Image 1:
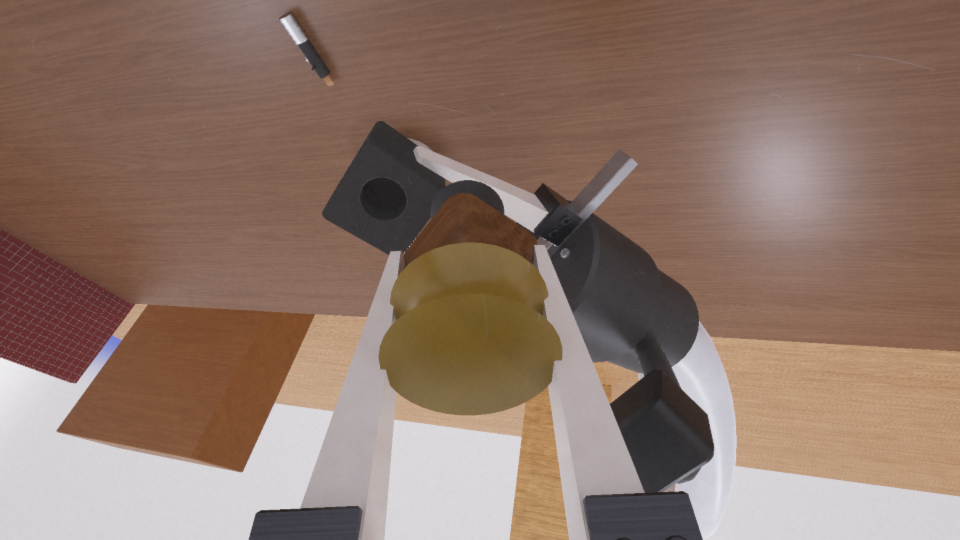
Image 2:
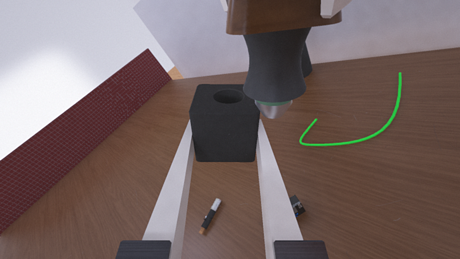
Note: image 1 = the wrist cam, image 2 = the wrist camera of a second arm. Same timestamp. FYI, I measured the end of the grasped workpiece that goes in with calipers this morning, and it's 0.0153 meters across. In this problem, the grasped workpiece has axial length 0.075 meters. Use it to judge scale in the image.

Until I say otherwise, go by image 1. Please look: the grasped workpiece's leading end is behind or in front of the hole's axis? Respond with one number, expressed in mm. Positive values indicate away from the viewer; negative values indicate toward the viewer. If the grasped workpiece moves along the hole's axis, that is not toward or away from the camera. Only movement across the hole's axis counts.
-5.5
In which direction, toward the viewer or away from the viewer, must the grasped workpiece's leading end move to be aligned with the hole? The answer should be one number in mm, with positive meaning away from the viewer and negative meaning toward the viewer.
+5.5
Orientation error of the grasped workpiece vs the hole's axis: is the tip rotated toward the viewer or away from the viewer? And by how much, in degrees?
6° toward
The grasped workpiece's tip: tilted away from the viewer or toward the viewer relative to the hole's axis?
Toward
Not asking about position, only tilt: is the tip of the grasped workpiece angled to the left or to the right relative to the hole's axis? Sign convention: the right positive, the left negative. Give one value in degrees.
+2
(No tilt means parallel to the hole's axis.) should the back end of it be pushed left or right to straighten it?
right
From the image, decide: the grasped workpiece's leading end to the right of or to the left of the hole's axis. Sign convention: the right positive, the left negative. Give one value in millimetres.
+29.5
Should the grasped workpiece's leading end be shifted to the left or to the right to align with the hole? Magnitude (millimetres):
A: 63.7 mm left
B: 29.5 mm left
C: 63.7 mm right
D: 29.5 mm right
B
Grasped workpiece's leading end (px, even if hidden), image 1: (467, 197)
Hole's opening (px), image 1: (383, 200)
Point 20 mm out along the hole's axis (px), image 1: (376, 224)
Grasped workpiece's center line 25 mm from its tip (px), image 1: (468, 235)
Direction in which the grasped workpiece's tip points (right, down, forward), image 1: [-0.04, -0.61, 0.79]
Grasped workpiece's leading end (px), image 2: (272, 112)
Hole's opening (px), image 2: (228, 95)
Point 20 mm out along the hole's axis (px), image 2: (228, 57)
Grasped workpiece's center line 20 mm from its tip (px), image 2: (274, 67)
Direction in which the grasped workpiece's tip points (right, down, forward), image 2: [0.11, 0.78, 0.61]
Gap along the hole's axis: 3.8 mm
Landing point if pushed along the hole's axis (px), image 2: (271, 119)
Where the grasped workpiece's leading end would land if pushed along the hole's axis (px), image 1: (466, 193)
